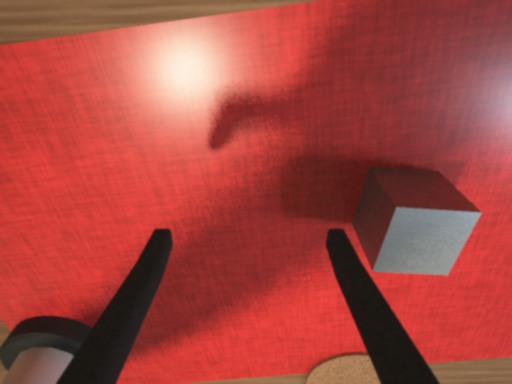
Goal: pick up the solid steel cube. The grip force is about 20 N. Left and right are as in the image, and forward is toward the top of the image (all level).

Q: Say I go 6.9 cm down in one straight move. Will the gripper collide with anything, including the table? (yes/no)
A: no
